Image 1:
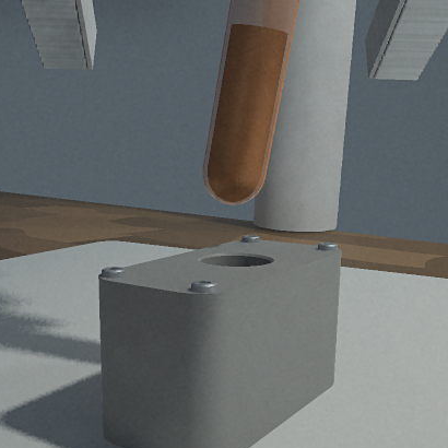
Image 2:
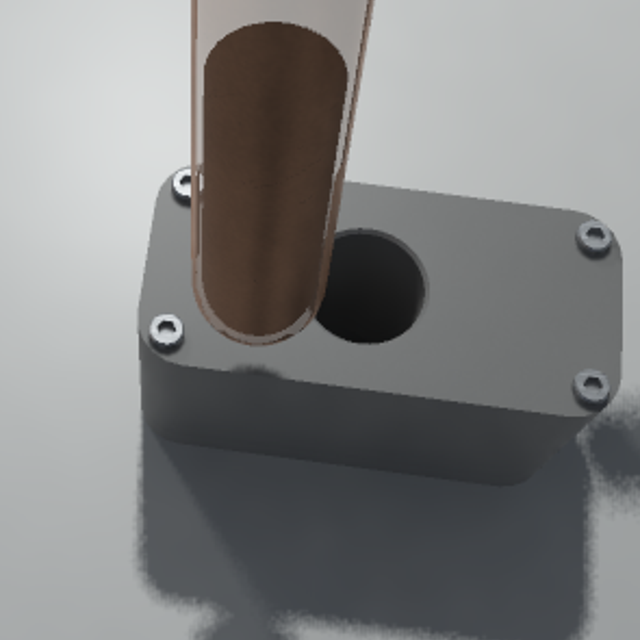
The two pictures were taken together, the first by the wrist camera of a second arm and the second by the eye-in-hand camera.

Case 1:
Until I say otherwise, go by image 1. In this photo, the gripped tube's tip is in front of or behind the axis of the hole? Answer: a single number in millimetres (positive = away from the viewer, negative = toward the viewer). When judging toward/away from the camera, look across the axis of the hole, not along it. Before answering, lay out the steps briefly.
Image 1: leading end at [228, 203], hole at [235, 259]
Image 2: leading end at [255, 314], hole at [365, 286]
Let g be the gap along the axis, d the offset away from image 1's camera, and s the offset to the right in image 1
s ≈ -2.6 mm
In image 1 it looks 18.4 mm out along the axis: 0.98 g + 0.18 d = 18.4
In image 2 it looks -10.2 mm out along the axis: 0.44 g - 0.64 d + 0.63 s = -10.2
Solving: g = 14.5 mm, d = 23.3 mm
So: 23.3

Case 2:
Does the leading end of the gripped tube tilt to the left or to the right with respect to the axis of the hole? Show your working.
Leading end at [228, 203]
50 mm back along its center line: [257, 44]
If it were straight, that would be at [231, 43]
The difference has a component of 25.7 px to the right
At about 3.23 px/mm, that's 25.7 / 3.23 = 8.0 mm
Its upper end leans asin(8.0 / 50) = 9° that way, so its leading end points to the left
So: left

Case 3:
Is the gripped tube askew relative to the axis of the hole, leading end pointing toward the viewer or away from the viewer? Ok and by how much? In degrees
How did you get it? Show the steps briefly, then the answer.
If it were straight, the gripped tube would be seen about 84° from end-on
It's seen about 82° from end-on
Its upper end leans 84 - 82 = 2° toward the viewer, so its leading end points away from the viewer
So: 2° away
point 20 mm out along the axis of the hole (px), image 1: [237, 192]
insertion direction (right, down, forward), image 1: [0.00, 0.97, 0.22]
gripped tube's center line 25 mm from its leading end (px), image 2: [263, 219]
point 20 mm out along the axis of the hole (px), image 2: [385, 234]
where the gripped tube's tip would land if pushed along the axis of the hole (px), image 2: [249, 347]
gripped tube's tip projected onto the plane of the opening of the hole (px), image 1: [227, 246]
